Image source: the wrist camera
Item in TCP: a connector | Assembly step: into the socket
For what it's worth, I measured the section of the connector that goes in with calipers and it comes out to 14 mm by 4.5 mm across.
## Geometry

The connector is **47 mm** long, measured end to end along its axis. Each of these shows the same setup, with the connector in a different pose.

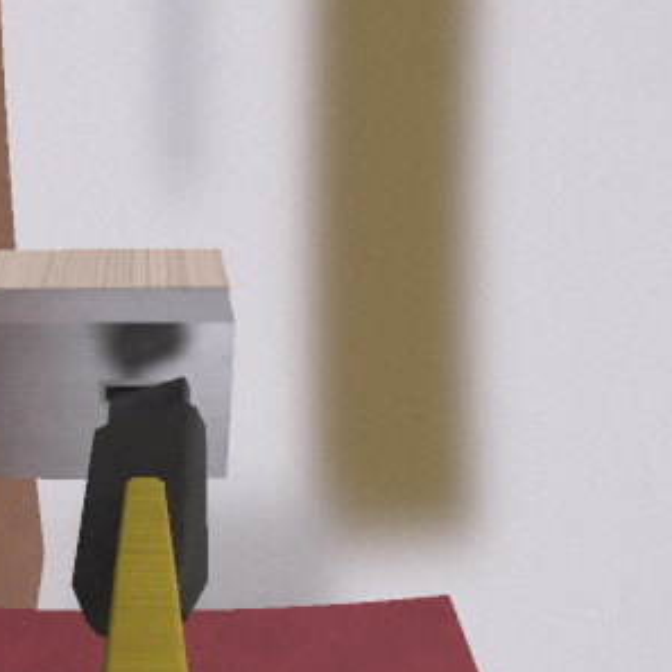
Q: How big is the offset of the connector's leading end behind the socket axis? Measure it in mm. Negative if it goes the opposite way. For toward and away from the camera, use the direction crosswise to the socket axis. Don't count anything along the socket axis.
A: -4.3

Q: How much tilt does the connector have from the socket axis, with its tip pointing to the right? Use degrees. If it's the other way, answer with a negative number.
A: 3

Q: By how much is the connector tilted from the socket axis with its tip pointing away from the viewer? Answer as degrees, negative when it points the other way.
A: -8

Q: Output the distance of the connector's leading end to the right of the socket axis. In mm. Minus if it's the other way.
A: 1.4
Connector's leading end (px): [152, 395]
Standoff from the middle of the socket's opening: 6.8 mm

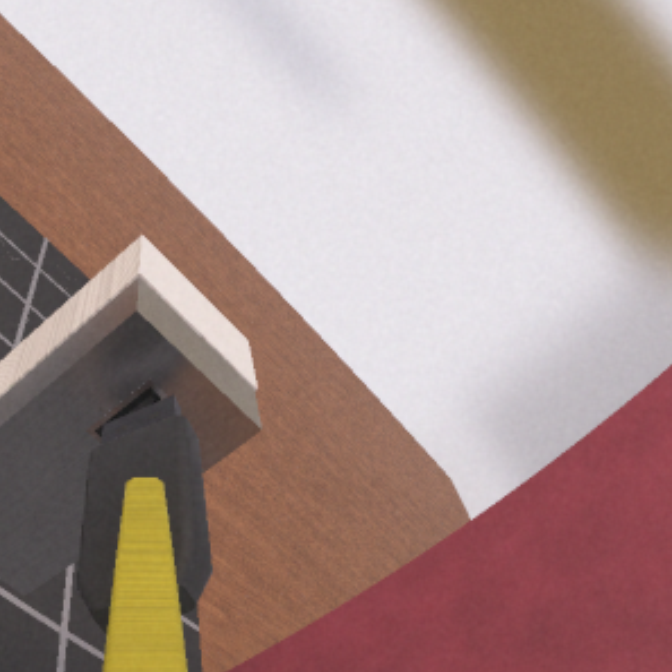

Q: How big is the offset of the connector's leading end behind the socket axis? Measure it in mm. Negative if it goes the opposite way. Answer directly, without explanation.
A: -3.7

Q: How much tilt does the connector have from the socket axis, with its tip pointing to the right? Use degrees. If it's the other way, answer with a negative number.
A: -1

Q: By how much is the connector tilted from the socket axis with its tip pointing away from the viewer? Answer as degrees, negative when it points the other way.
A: 1

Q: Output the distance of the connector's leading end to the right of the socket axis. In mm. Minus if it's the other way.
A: 2.4
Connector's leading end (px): [143, 418]
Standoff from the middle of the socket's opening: 5.8 mm

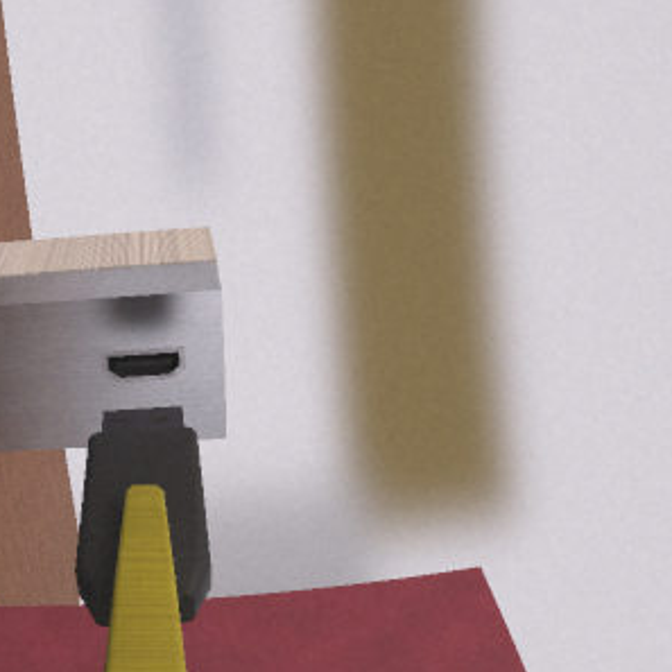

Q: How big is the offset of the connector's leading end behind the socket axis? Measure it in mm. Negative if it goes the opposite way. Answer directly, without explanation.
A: 0.0

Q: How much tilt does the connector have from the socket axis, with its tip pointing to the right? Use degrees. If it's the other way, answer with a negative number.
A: 0

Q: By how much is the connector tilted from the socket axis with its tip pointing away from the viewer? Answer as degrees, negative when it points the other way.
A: 0

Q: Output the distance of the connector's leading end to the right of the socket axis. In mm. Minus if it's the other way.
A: 0.0
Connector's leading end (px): [143, 418]
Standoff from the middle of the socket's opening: 19.9 mm
